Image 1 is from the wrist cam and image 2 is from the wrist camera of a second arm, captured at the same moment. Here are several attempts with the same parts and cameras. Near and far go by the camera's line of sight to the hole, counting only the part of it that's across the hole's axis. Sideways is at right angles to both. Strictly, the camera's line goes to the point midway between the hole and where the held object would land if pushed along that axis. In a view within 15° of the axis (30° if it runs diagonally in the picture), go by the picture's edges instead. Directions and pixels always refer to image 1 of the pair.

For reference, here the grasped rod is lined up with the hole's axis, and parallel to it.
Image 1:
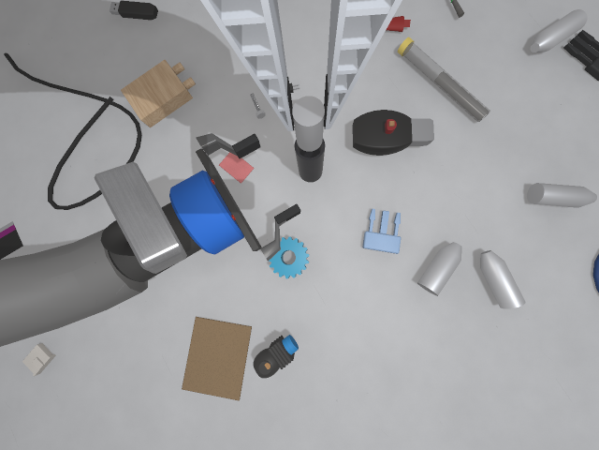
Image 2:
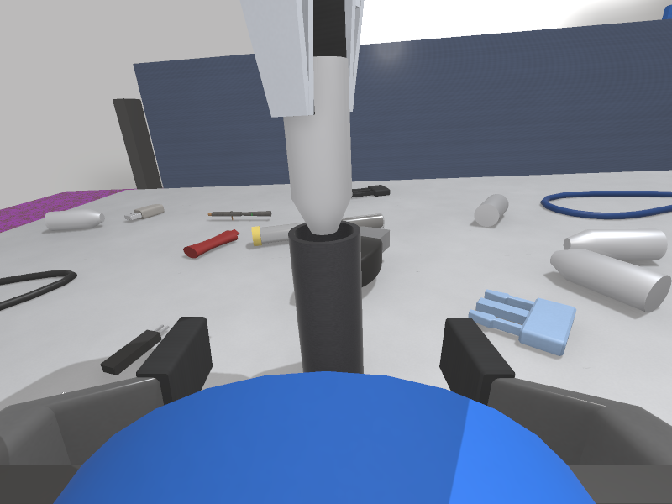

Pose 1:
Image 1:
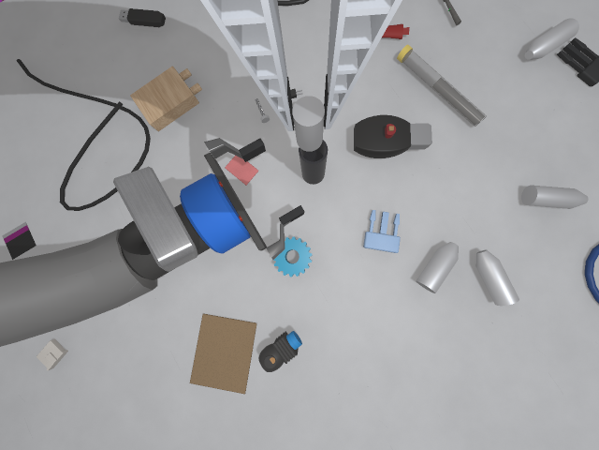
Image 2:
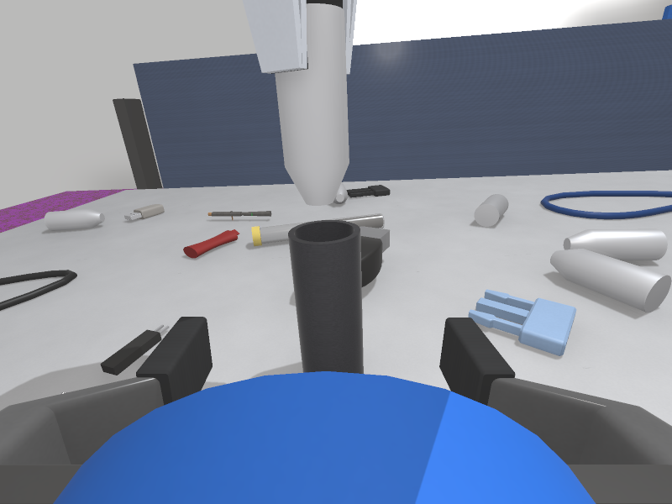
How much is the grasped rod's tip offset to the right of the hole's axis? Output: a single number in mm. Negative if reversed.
-2.8

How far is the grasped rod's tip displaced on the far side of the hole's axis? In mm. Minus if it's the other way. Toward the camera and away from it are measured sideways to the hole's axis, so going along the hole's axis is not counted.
-0.7

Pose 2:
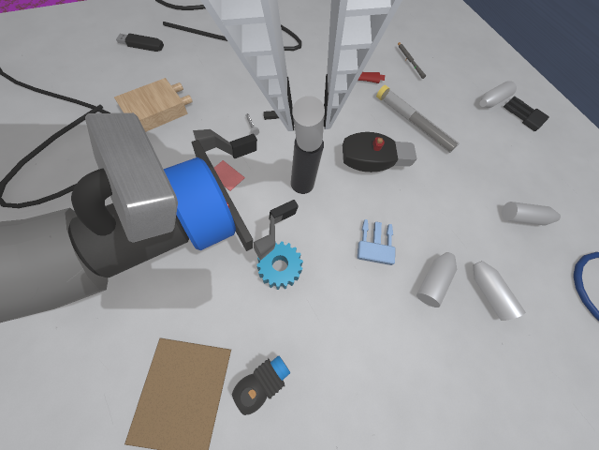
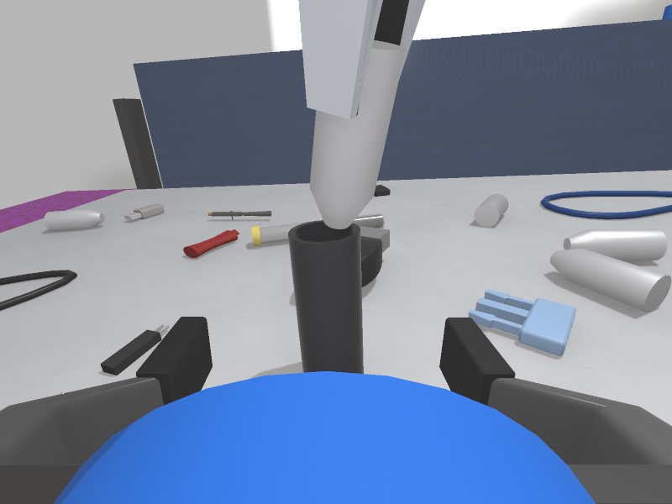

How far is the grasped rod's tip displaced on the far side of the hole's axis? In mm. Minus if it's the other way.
-5.3

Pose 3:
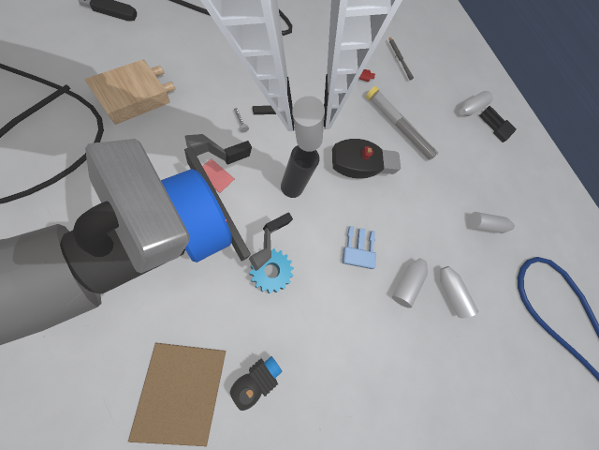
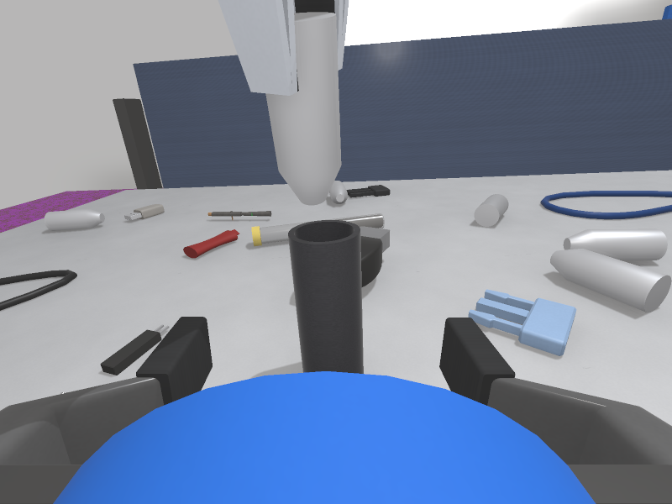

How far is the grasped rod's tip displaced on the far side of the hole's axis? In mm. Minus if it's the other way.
4.4

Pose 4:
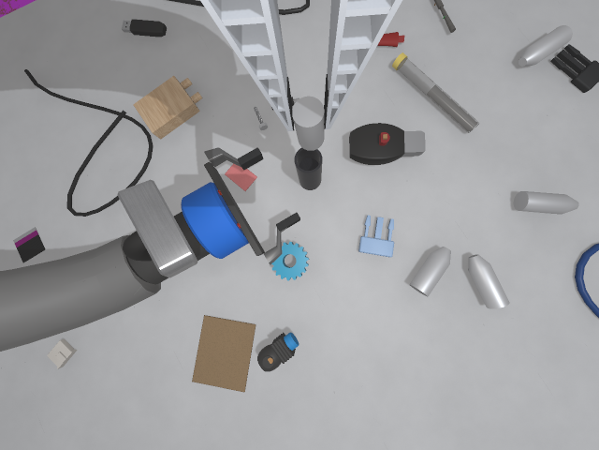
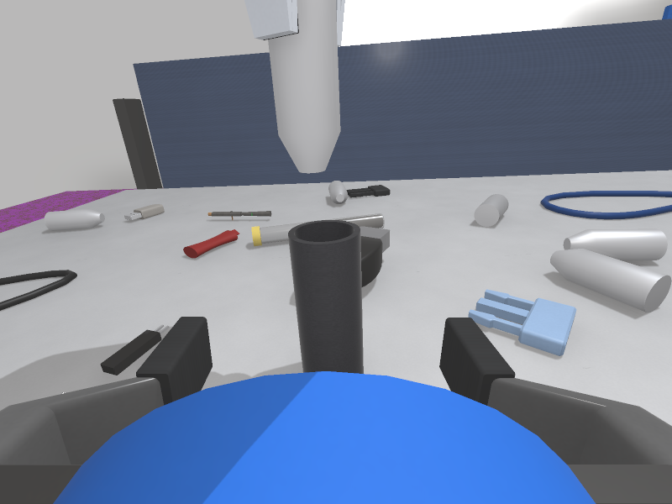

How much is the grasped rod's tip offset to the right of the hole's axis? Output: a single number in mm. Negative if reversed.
3.8

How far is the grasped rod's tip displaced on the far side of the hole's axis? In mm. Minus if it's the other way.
5.1

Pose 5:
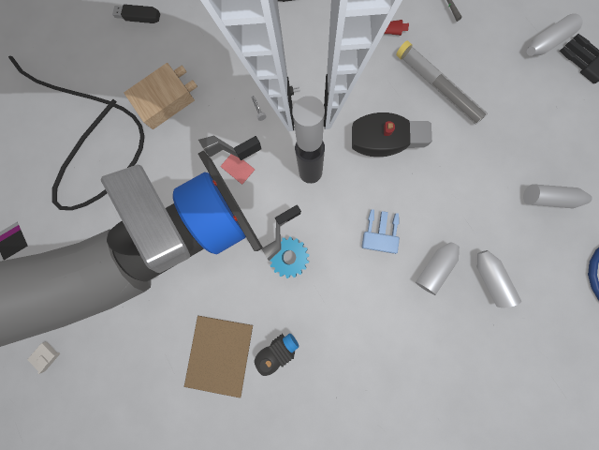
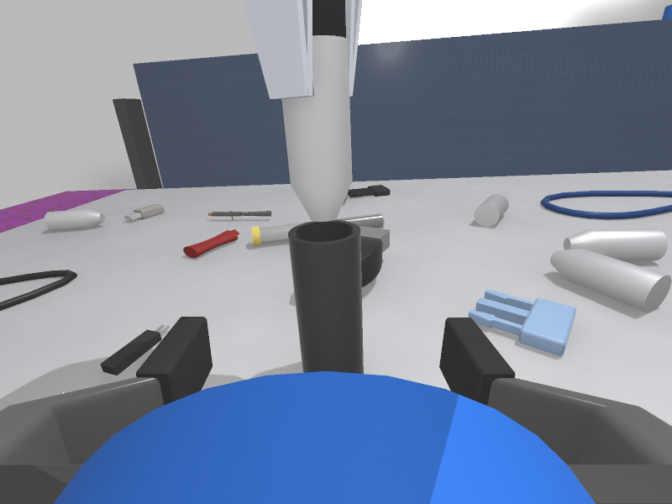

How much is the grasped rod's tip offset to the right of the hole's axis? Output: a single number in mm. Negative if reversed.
0.0

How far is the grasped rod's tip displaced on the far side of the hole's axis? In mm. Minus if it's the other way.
-0.2
